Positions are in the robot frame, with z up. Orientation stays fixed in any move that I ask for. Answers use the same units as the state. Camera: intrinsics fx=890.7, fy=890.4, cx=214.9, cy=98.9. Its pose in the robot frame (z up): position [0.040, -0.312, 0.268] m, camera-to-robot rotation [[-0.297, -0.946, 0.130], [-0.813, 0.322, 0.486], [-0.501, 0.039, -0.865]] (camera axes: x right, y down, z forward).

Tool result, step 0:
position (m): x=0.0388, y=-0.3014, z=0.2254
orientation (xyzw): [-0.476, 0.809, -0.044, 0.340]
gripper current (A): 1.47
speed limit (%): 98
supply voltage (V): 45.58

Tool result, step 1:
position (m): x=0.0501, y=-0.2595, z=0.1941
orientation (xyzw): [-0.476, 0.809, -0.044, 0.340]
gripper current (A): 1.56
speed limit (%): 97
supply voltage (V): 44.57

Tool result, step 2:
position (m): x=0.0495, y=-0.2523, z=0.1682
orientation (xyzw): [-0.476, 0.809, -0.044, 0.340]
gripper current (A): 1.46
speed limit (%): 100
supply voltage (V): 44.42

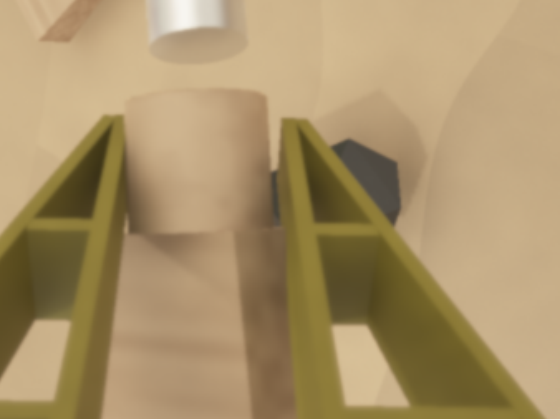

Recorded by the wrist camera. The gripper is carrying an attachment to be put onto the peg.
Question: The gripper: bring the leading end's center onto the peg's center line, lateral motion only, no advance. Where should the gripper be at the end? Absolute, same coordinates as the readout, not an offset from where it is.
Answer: x=0.0493, y=-0.2531, z=0.1678
